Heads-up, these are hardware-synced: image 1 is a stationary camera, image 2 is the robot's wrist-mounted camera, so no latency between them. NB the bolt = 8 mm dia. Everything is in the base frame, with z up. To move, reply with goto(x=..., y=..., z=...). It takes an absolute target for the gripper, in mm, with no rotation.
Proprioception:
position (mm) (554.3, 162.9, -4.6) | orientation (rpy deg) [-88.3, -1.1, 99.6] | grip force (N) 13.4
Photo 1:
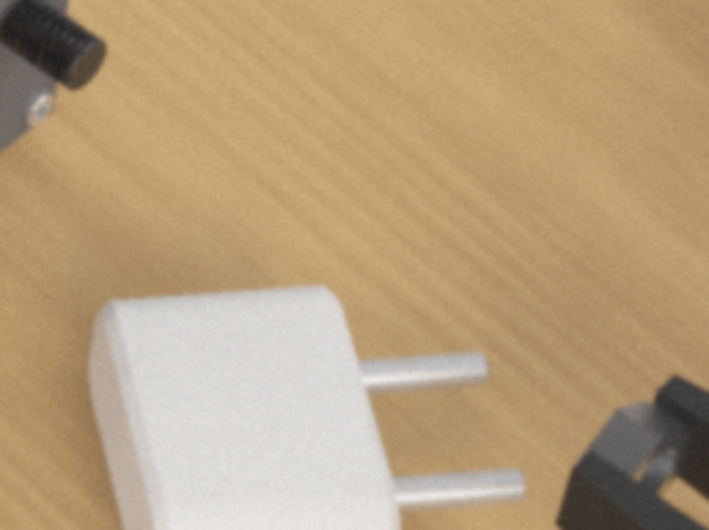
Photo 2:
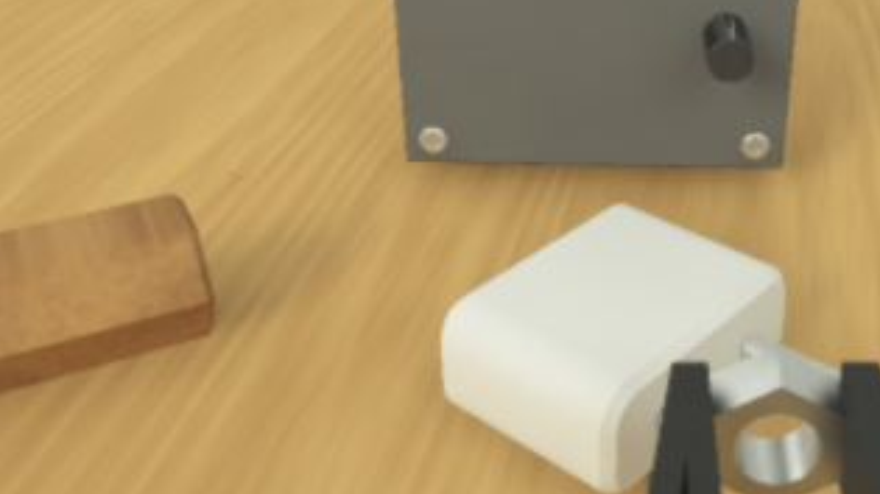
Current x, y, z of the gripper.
(554.3, 162.9, -4.6)
